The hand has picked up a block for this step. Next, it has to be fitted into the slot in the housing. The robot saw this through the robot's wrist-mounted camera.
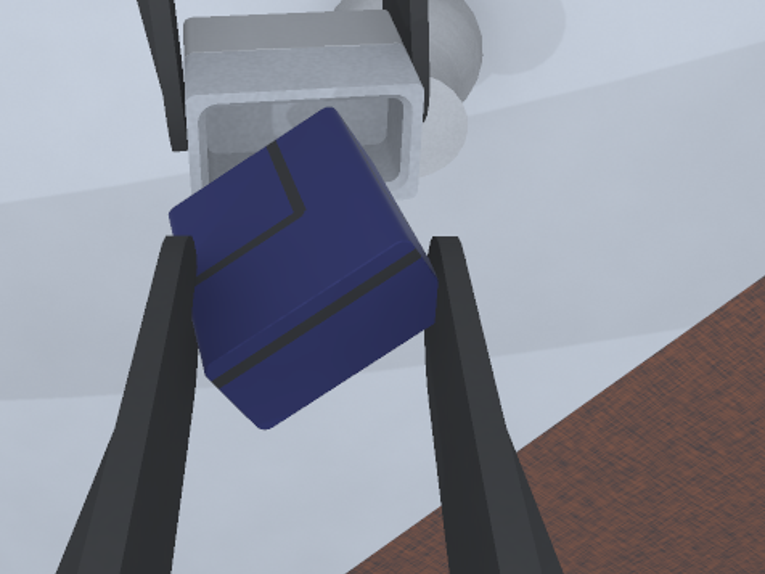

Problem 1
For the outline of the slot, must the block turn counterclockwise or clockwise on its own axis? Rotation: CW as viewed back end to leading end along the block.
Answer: Clockwise
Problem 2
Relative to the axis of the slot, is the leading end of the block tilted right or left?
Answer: Left
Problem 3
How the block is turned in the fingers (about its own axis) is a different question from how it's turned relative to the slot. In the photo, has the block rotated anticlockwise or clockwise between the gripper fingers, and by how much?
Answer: It has rotated 31° anticlockwise between the fingers.
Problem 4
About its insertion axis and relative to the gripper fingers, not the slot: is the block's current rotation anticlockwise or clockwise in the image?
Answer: anticlockwise
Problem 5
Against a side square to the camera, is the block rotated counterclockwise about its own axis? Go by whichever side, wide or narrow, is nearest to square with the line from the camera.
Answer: Yes
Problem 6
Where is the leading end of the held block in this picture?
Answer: (272, 190)
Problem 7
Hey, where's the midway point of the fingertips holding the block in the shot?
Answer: (312, 274)
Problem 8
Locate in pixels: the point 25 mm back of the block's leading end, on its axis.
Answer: (323, 315)
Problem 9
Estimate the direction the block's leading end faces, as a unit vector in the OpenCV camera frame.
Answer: [-0.27, -0.48, 0.83]
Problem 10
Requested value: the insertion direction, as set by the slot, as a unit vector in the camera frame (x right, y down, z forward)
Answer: [-0.14, -0.50, 0.85]
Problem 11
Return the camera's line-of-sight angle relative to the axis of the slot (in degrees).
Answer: 32 degrees
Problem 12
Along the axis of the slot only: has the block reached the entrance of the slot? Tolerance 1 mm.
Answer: No
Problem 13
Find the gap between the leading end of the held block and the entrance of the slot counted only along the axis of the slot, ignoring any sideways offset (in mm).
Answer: 4.8 mm
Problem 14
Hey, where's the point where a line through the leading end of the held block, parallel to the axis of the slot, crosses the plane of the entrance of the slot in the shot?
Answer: (269, 169)
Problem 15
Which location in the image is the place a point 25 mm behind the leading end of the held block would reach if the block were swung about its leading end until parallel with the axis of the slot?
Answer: (293, 320)
